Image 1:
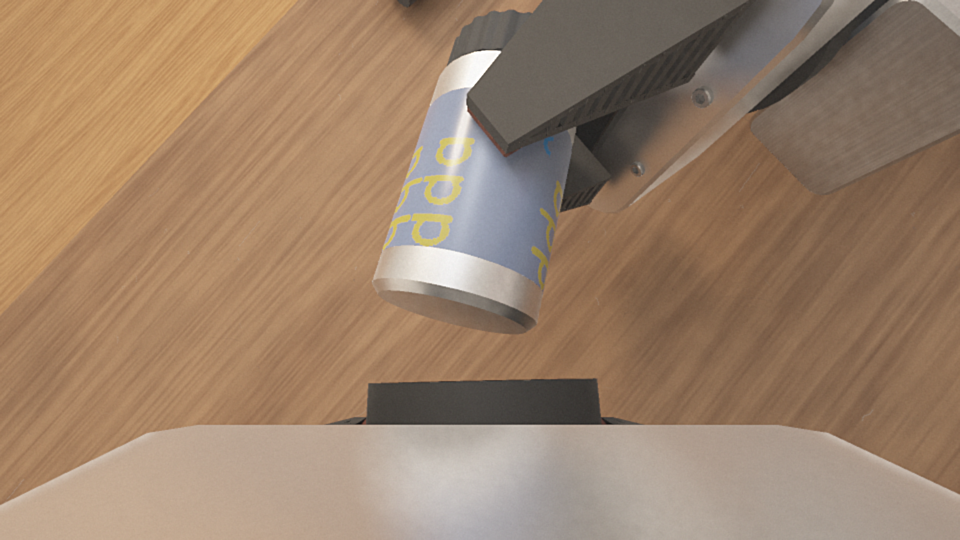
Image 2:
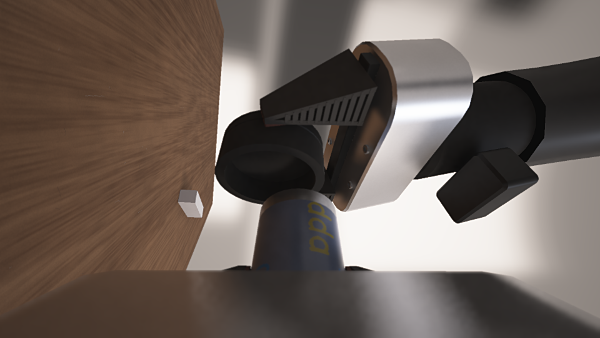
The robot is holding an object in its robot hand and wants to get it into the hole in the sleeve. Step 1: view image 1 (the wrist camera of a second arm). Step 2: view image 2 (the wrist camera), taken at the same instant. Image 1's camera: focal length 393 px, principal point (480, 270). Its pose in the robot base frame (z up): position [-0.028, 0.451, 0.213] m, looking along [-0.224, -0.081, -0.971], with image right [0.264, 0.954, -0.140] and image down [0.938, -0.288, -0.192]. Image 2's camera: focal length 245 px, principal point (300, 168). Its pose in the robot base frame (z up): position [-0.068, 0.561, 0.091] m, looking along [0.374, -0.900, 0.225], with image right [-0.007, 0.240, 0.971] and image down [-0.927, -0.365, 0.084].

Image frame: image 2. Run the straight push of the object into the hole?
No. Swing the object's back end 14.7° away from the camera, pivoting on its leading end. Shift the object 16 mm left and 7 mm towards the camera. Then push it straight in.
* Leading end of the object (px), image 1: (452, 314)
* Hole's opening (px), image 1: (482, 380)
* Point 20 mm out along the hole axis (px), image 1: (481, 306)
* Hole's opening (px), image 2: (270, 180)
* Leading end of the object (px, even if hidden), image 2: (298, 213)
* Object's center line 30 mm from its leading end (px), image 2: (298, 265)
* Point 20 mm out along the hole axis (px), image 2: (267, 213)
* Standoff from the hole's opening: 15 mm
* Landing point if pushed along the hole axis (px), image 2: (298, 188)
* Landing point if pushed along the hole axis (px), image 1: (452, 381)
